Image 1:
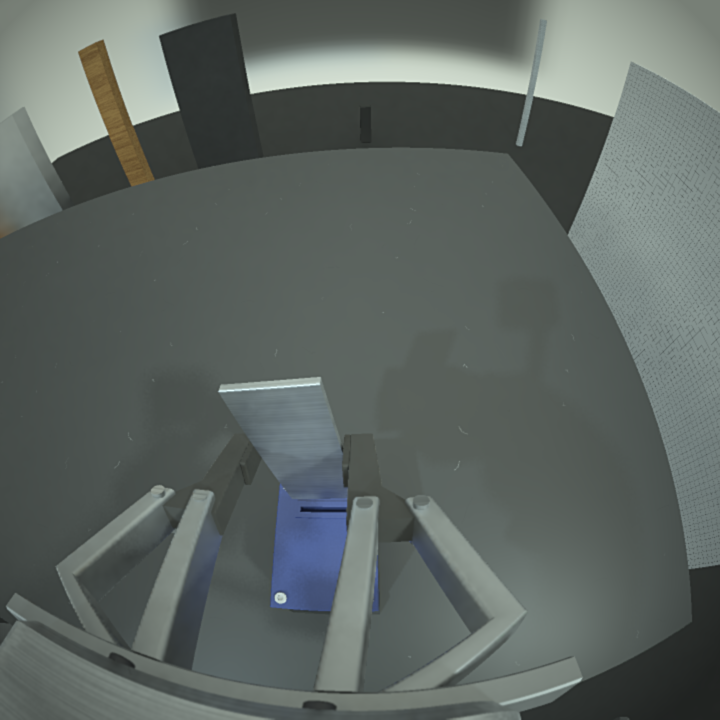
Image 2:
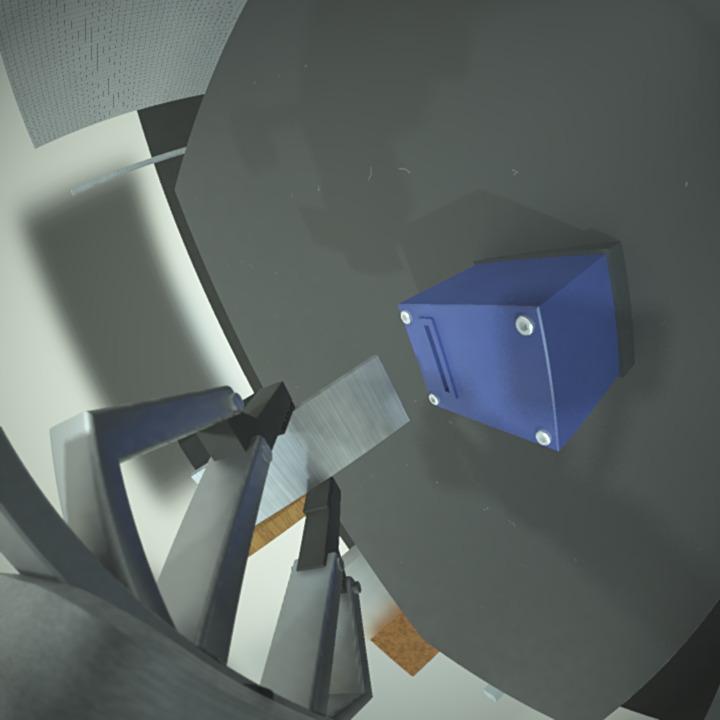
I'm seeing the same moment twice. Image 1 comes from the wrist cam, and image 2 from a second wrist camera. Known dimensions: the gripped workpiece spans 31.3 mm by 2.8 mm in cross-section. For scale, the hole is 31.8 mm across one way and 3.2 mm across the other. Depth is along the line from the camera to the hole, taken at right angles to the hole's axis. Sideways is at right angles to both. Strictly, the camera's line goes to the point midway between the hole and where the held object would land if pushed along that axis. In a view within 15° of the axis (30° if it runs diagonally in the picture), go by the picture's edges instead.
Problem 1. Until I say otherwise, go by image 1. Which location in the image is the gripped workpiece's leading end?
(324, 496)
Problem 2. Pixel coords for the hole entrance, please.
(330, 509)
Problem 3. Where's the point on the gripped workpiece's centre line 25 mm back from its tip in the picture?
(311, 473)
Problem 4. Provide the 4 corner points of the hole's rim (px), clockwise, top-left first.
(300, 506), (360, 506), (360, 512), (300, 511)
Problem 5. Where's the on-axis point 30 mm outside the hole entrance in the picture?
(323, 491)
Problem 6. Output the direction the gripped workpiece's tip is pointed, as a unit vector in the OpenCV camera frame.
[0.13, 0.72, 0.68]
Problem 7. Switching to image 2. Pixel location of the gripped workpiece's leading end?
(393, 388)
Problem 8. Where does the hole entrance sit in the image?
(437, 360)
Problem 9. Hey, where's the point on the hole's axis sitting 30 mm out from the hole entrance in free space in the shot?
(380, 396)
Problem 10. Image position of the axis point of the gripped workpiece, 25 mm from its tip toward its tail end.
(340, 425)
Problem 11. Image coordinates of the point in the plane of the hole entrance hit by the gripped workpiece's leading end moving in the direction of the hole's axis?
(437, 360)
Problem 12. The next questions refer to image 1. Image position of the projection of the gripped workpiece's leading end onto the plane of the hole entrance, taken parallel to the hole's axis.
(330, 510)
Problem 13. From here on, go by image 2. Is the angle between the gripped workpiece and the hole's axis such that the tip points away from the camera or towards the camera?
towards
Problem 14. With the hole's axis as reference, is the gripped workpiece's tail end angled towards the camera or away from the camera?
away
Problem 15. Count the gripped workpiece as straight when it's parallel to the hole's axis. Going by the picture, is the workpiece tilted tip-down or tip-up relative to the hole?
tip-up
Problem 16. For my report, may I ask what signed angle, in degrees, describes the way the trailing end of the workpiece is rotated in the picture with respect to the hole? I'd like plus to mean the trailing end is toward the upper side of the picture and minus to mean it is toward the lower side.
-2.8°
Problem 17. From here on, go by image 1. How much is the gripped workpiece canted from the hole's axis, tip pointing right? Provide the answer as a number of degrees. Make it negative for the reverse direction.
3.4
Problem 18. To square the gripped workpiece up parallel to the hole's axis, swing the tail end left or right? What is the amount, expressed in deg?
3.4° right
